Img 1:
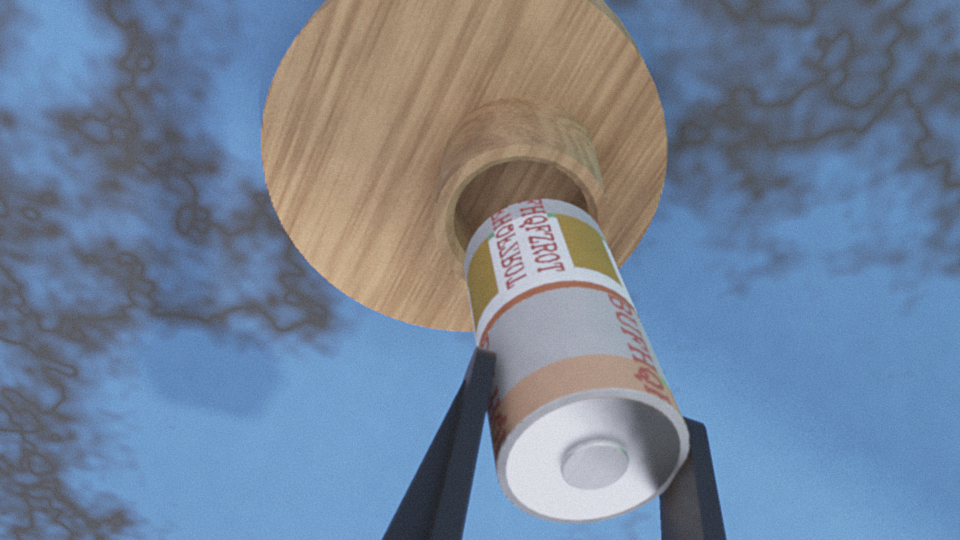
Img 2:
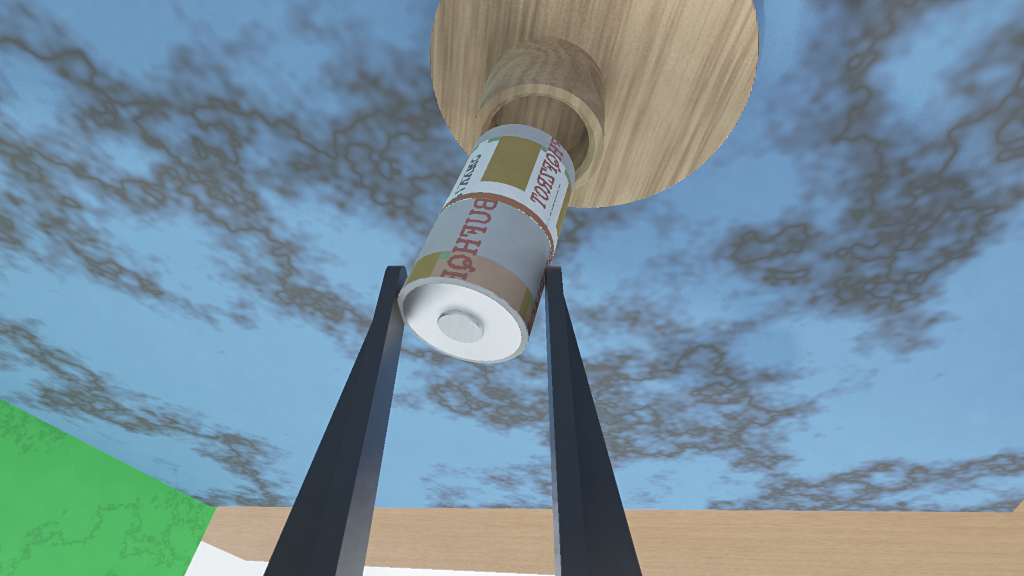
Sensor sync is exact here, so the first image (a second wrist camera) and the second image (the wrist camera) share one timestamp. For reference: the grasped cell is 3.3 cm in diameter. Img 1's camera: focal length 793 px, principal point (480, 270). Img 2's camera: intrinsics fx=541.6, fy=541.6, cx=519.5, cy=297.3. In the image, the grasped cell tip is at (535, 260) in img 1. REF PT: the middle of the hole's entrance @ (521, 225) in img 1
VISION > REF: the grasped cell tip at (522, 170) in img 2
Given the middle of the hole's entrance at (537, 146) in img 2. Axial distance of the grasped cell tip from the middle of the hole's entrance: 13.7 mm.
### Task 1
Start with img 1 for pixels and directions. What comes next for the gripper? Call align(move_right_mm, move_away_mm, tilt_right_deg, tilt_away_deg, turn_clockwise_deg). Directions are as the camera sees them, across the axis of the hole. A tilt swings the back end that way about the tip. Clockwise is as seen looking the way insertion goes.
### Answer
align(-2.8, -1.4, -7, -2, 0)
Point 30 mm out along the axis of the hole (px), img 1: (524, 296)
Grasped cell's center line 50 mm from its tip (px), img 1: (580, 415)
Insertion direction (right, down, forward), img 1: [0.02, -0.55, 0.84]
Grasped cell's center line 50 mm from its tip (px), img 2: (474, 291)
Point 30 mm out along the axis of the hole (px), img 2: (526, 206)
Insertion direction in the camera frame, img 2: [0.12, -0.76, 0.64]
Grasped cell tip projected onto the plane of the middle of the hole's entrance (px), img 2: (527, 144)
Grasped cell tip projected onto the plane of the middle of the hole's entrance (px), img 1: (533, 230)
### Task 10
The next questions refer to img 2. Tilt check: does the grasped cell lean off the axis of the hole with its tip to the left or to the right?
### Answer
Right
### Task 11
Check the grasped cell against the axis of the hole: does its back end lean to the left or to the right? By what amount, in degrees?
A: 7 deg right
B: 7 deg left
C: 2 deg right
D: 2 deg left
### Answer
B
